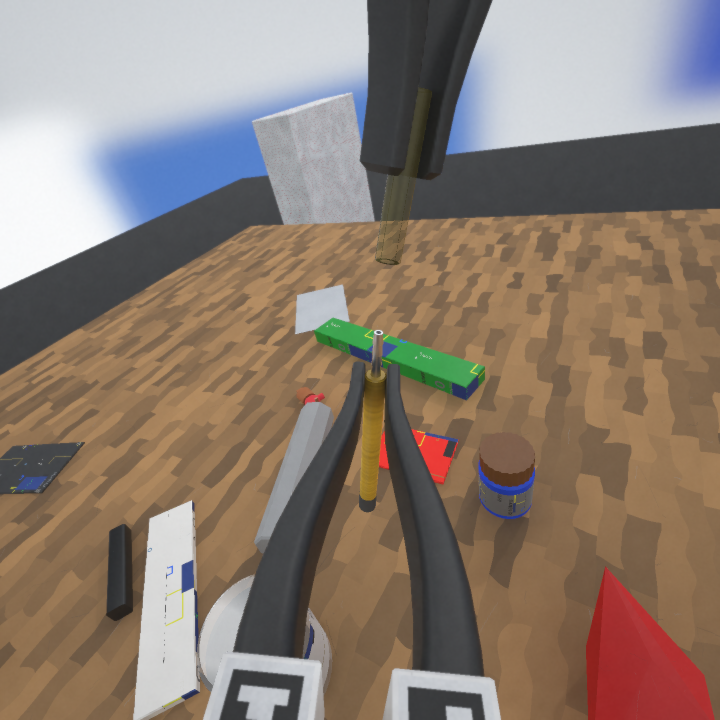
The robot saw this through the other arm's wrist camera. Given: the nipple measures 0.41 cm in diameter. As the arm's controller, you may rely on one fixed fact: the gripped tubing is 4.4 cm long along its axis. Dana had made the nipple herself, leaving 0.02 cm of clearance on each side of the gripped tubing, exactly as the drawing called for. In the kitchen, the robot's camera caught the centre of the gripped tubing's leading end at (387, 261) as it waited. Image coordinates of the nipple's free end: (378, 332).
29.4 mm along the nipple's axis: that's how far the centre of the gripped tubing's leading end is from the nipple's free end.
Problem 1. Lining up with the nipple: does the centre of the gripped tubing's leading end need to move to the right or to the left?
Left
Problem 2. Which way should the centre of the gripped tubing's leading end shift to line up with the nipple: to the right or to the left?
Left
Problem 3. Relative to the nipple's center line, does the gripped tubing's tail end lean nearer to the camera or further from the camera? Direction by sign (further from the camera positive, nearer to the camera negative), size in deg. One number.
9
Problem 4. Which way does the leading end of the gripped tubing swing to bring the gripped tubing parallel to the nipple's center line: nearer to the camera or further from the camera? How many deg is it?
Further, 9 degrees
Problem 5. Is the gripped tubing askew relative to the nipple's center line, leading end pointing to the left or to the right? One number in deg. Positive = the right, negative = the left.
-6
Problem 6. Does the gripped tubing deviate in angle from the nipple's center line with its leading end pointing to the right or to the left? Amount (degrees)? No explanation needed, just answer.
Left, 6 degrees
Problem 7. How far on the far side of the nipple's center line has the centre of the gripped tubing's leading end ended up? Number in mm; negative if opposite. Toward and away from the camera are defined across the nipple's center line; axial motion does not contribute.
-5
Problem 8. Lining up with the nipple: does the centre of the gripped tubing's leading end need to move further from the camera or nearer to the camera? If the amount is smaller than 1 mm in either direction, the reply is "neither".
Further
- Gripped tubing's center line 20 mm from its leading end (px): (399, 191)
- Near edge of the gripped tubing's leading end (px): (387, 264)
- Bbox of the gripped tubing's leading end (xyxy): [374, 258, 400, 265]
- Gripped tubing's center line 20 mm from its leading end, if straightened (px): (392, 192)
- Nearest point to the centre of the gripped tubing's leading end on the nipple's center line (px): (383, 254)
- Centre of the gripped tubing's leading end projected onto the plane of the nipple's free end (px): (381, 341)
